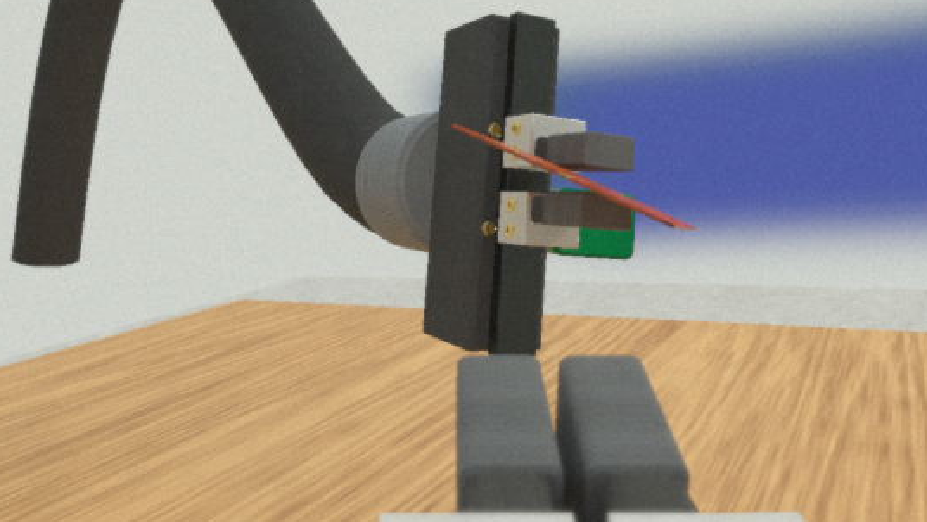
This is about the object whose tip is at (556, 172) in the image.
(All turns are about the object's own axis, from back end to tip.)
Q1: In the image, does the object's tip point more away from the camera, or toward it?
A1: toward

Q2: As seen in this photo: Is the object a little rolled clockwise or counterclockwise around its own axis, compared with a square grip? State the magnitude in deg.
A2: 21° clockwise
